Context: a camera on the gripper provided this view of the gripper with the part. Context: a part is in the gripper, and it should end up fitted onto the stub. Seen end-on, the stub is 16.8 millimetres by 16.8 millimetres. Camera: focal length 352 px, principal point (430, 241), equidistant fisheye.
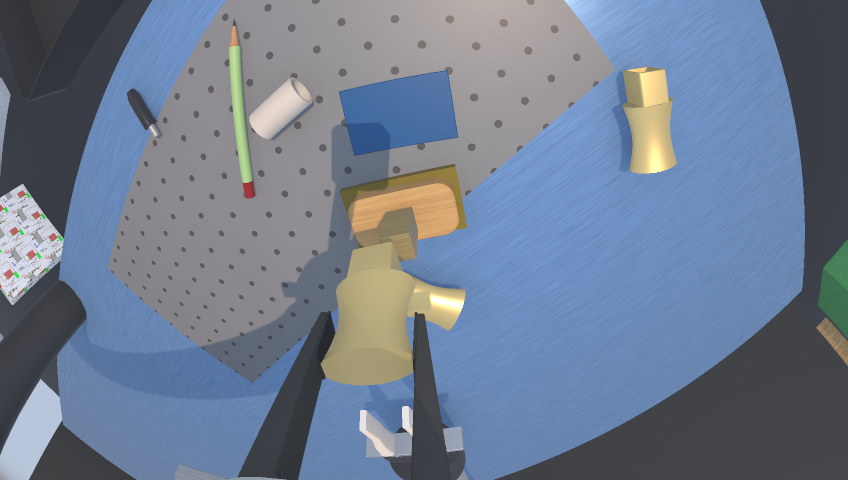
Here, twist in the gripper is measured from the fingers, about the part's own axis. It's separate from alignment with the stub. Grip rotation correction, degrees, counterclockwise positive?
-12°
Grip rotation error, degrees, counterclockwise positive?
+12°
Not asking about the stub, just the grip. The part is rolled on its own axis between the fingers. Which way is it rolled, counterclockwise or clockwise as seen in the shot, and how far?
Counterclockwise, 12°
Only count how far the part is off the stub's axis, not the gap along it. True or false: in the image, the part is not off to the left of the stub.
False
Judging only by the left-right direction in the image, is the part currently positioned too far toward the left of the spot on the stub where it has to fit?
Yes
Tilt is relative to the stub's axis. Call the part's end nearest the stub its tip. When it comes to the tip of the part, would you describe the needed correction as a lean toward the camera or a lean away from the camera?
Away
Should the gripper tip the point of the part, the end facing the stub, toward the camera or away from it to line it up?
Away from it
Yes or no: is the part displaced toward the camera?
No
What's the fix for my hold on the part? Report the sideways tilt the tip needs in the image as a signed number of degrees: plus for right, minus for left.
4°
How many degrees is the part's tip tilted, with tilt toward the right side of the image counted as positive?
-4°
